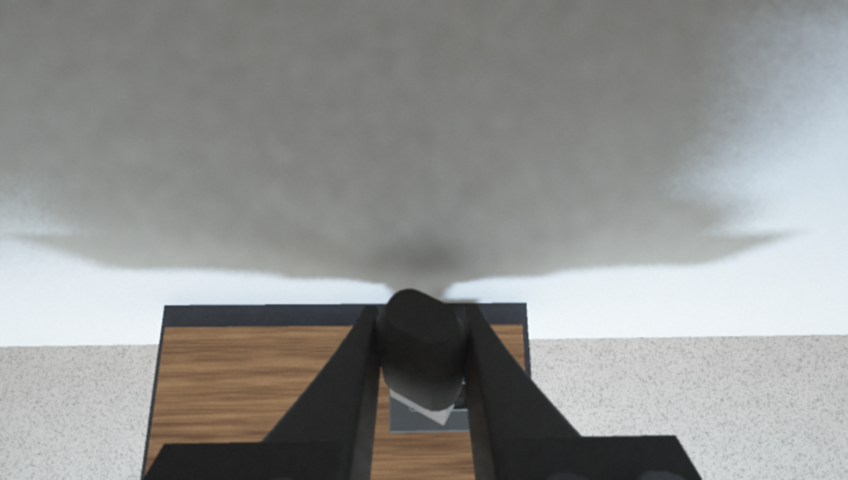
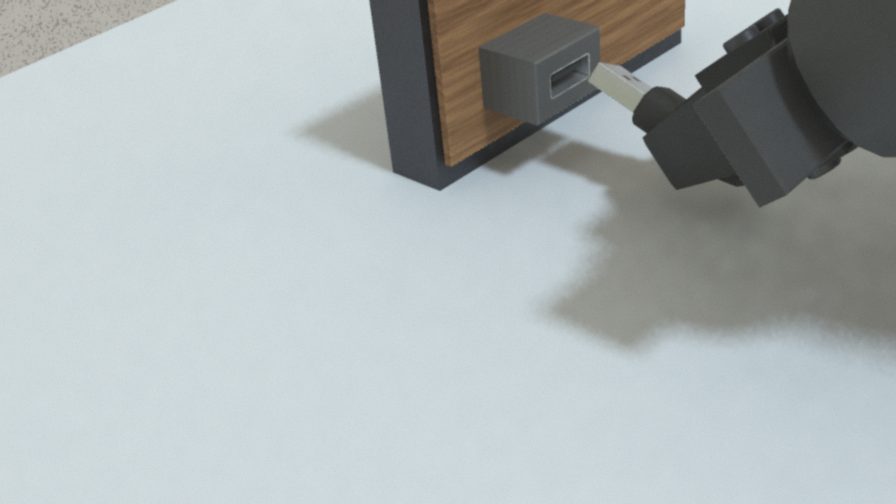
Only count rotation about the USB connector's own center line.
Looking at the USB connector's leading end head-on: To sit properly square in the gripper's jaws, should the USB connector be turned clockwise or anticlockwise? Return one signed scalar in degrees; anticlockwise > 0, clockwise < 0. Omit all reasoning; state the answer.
-29

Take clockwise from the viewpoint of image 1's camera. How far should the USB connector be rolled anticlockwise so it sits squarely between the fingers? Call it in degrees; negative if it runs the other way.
+29

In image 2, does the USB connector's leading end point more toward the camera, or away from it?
Away

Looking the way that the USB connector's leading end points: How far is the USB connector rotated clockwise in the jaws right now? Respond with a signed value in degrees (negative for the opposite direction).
+29

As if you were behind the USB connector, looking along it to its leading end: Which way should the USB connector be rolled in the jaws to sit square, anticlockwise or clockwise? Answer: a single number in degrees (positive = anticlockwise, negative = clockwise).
+29
